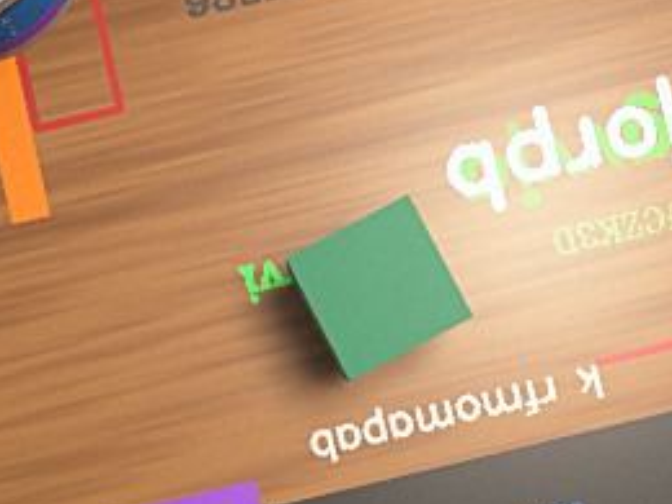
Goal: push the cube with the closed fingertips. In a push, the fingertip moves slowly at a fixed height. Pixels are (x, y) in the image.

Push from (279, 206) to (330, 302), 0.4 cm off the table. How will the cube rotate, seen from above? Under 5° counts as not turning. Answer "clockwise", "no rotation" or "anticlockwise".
anticlockwise
